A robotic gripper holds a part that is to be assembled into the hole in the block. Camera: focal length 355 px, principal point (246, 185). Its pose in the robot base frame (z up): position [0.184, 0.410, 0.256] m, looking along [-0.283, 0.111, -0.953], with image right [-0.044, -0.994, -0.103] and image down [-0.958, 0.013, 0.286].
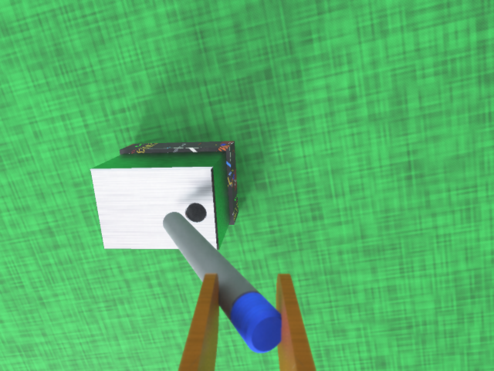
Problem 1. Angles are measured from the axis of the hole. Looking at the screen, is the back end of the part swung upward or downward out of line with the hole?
upward
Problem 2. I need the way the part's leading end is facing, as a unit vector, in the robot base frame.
[-0.07, 0.50, -0.86]
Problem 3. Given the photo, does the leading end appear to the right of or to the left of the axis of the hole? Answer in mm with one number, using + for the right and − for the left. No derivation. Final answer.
-14.0
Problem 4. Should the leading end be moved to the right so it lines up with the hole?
Yes
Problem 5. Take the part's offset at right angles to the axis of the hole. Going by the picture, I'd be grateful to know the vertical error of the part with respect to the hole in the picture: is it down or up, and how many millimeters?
Up, 2.5 mm
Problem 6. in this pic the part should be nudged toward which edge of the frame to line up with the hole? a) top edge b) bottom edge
b
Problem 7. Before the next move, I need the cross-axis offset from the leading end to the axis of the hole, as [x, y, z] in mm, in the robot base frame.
[-3.1, -13.9, 0.0]
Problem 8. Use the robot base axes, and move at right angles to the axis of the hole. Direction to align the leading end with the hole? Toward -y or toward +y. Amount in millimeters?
-y, 13.9 mm
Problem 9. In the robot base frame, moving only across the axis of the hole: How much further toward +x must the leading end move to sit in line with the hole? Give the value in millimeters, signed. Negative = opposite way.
-3.1
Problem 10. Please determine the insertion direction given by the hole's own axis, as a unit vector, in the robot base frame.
[0.00, 0.00, -1.00]
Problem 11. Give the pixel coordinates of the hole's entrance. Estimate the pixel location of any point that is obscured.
(195, 213)
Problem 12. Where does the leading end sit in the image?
(166, 214)
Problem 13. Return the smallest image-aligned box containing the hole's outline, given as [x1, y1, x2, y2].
[185, 203, 205, 222]
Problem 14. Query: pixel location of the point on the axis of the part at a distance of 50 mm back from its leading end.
(190, 242)
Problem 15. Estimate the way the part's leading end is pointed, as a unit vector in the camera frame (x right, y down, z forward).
[-0.41, -0.17, 0.90]
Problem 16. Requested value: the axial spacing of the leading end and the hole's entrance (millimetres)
9.3 mm
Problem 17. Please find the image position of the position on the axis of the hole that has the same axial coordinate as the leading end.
(191, 219)
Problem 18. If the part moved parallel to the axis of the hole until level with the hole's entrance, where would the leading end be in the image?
(171, 208)
